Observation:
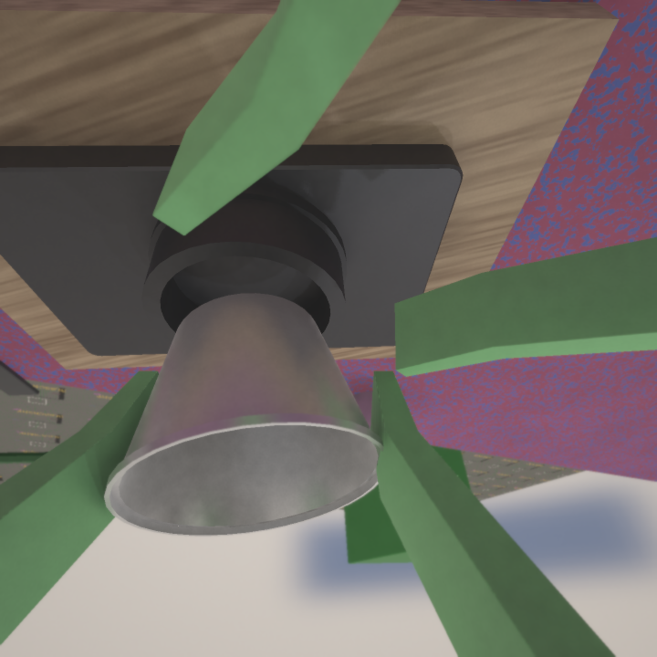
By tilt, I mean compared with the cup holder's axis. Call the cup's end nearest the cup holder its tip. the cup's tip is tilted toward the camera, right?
no
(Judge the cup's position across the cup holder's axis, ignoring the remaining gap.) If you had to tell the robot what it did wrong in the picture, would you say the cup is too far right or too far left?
I'd say it's too far right.
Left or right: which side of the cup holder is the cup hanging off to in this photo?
right
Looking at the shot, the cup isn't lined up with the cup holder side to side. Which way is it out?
Right
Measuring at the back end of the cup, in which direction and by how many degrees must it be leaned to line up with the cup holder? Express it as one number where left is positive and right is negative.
+5.6°
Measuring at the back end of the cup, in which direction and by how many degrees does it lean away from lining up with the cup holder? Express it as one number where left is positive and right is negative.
-5.6°
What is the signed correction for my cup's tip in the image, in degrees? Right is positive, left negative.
5.6°
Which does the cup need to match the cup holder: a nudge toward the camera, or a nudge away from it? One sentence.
It needs a nudge away from the camera.
